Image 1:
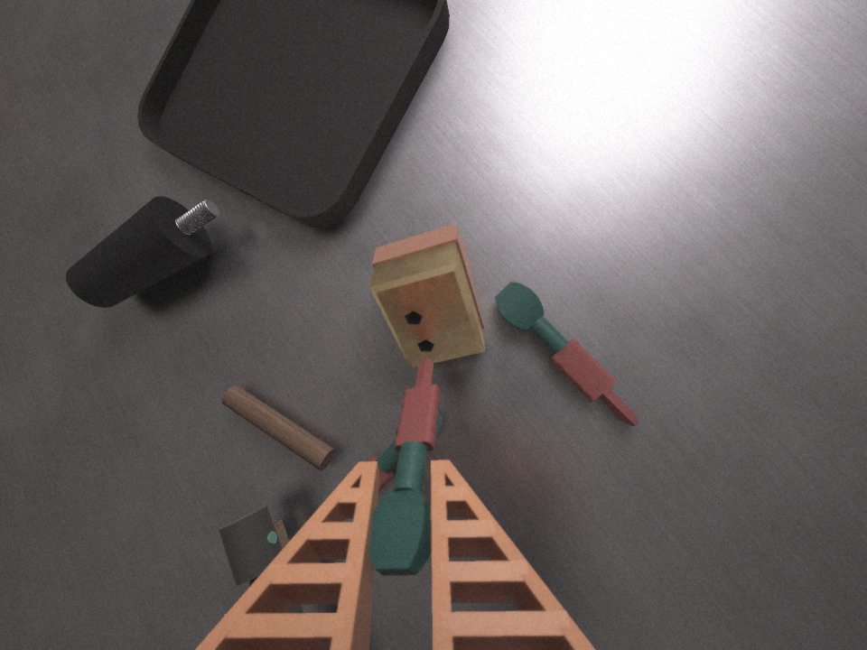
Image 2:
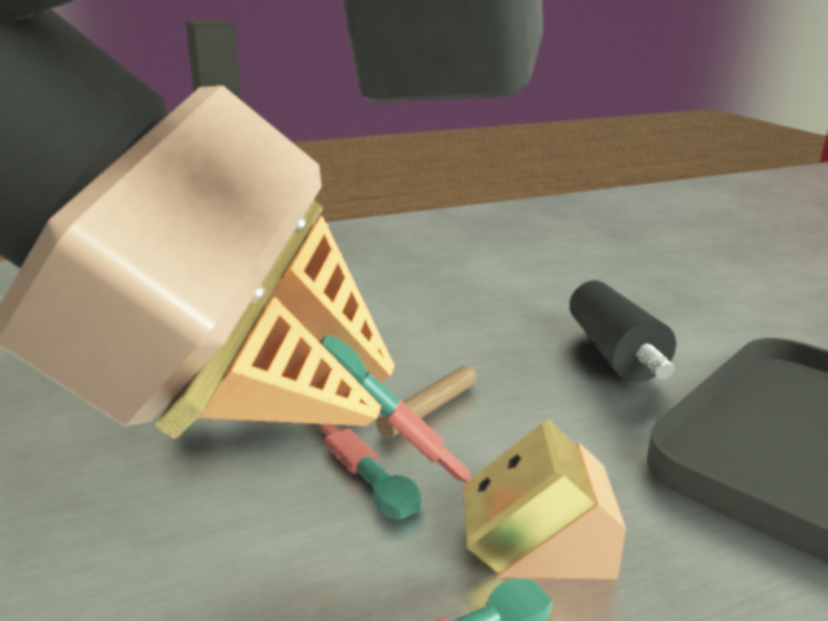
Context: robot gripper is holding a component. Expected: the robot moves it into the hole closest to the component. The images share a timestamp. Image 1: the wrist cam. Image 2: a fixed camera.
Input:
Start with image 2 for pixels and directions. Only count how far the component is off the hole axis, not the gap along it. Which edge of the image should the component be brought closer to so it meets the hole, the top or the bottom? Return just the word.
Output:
top
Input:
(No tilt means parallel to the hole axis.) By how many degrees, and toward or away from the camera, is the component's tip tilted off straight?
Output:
5 degrees, toward the camera.
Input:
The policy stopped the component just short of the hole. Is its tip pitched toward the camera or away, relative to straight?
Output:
Its tip is pitched toward the camera.
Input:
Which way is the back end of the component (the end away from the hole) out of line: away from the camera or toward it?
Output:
Away from the camera
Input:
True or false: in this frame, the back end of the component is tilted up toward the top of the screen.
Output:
True
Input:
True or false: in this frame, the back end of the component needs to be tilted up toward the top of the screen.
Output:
False
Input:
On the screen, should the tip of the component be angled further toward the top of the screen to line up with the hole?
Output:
Yes
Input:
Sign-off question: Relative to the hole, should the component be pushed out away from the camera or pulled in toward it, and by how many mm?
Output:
In toward the camera, 0.9 mm
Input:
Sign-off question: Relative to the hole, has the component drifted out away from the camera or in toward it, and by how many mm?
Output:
Out away from the camera, 0.9 mm
